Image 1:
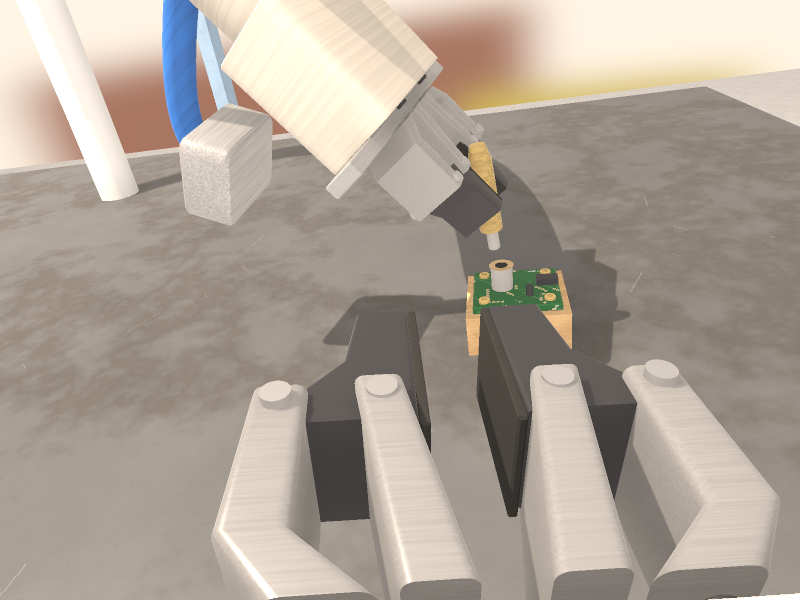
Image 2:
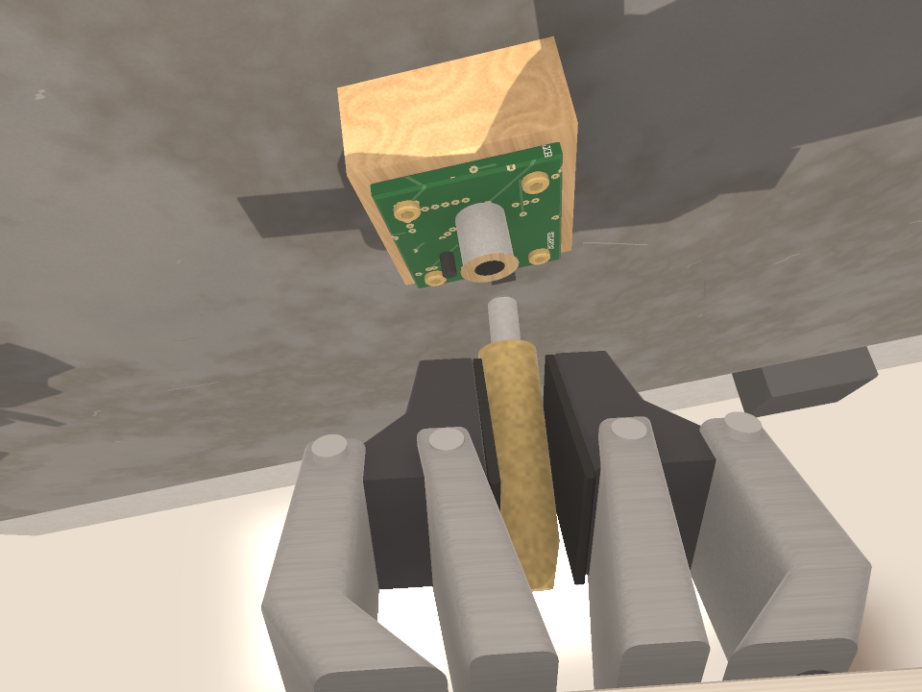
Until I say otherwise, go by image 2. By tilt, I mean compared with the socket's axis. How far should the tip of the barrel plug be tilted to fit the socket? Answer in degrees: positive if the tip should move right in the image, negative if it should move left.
-5°
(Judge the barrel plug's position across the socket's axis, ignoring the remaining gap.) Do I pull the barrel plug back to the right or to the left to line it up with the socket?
left
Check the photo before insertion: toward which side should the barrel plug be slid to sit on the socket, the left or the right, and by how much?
The left, 1.1 mm
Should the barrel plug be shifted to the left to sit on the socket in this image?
Yes
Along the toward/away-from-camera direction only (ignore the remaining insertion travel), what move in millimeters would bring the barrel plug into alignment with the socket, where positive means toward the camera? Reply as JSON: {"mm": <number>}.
{"mm": -2.6}
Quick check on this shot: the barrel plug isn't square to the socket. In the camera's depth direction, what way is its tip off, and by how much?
Away from the camera, 5°
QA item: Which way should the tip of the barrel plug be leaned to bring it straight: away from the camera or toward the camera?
The tip should be leaned 5° toward the camera.
